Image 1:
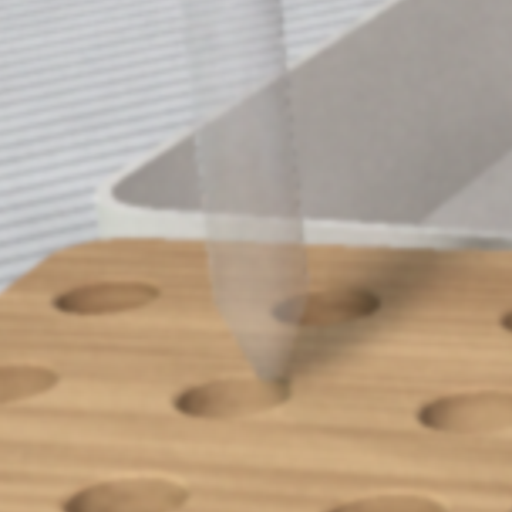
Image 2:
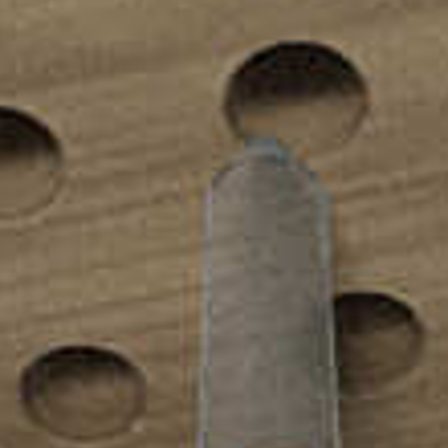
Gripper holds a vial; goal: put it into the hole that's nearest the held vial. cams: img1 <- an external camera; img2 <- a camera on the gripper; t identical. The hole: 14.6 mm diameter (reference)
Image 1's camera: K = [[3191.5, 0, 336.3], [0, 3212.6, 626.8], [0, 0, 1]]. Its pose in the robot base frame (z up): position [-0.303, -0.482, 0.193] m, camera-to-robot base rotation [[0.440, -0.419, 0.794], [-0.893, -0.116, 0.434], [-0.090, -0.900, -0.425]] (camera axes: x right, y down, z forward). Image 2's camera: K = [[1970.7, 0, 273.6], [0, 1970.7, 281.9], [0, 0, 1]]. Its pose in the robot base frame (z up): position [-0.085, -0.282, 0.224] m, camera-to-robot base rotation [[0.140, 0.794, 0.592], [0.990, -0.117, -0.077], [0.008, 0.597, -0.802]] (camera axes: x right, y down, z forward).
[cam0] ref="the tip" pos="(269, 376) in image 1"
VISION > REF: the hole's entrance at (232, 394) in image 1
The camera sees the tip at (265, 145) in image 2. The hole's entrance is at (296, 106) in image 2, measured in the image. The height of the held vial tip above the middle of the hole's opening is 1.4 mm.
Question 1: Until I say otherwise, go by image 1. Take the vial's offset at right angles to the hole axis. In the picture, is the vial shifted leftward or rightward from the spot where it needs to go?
It's shifted rightward.
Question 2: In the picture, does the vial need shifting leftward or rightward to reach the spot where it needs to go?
It needs shifting leftward.
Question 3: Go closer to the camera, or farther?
Closer.
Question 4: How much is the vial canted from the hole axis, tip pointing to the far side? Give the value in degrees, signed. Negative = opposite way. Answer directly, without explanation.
0
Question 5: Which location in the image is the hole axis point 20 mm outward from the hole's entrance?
(215, 241)
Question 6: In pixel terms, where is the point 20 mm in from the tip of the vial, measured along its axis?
(253, 223)
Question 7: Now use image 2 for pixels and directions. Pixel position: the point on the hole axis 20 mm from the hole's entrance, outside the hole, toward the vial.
(300, 217)
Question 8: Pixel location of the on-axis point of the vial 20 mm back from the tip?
(267, 259)
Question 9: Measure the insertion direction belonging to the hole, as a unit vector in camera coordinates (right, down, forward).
[-0.01, -0.60, 0.80]
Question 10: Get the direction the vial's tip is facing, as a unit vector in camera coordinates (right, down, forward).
[-0.01, -0.60, 0.80]
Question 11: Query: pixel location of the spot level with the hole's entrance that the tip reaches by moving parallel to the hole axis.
(265, 138)
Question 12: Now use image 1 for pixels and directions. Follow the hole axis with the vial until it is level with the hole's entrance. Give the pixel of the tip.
(270, 387)
